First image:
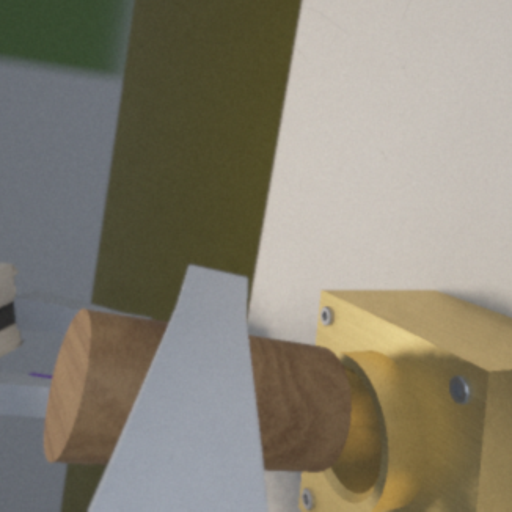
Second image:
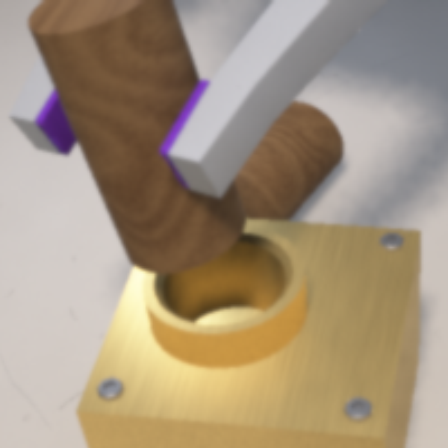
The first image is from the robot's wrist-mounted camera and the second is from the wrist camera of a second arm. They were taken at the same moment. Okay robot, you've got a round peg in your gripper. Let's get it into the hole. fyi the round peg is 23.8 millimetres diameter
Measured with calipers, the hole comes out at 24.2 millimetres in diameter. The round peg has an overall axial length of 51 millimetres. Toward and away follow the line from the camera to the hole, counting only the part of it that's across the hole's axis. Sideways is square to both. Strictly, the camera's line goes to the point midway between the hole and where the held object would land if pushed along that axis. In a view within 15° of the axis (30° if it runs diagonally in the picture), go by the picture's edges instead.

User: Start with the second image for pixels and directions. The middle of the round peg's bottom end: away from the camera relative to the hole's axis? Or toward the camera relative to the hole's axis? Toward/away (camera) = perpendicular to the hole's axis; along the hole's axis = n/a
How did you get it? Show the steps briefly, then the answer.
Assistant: The second image: tip at [185, 233], hole at [222, 276]
The first image: tip at [315, 406], hole at [342, 429]
Let g be the gap along the axis, d the offset away from the second image's camera, and s the offset to the right in the second image
s ≈ -5.6 mm
In the second image it looks 9.3 mm out along the axis: 0.75 g + 0.66 d + 0.01 s = 9.3
In the first image it looks 4.8 mm out along the axis: 0.84 g - 0.53 d + 0.08 s = 4.8
Solving: g = 8.8 mm, d = 4.1 mm
Final answer: Away
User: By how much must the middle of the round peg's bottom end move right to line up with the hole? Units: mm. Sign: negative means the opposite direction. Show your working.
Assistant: Tip at [185, 233], hole at [222, 276]
Gap along the axis ≈ 8.8 mm
Pushed straight in, it lands at [192, 267]
Its miss has a component of 29.0 px left
Scale that way ≈ 5.18 px/mm
Offset = 29.0 / 5.18 = 5.6 mm
Final answer: 5.6
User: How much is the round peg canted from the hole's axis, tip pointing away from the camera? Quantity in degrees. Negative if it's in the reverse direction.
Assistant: -5
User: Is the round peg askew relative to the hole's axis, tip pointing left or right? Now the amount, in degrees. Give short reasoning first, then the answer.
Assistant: Tip at [185, 233]
30 mm back along its center line: [135, 102]
If it were straight, that would be at [162, 101]
The difference has a component of 27.5 px left
At about 5.81 px/mm, that's 27.5 / 5.81 = 4.7 mm
Its back end leans asin(4.7 / 30) = 9° that way, so its tip points right
Final answer: Right, 9°
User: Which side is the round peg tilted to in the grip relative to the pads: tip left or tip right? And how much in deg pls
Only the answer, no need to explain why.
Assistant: Right, 10°
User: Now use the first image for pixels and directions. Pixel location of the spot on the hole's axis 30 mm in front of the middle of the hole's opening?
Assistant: [213, 446]
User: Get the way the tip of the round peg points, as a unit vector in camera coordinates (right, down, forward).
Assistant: [0.86, 0.28, 0.43]
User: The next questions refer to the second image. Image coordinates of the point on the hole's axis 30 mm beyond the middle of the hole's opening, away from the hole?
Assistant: [203, 150]
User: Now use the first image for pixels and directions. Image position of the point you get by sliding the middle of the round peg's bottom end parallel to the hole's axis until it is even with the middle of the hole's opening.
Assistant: [350, 402]
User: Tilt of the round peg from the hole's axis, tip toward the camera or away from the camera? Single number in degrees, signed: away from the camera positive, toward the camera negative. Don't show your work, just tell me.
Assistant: 6
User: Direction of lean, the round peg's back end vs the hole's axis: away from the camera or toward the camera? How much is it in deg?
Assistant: Toward, 6°
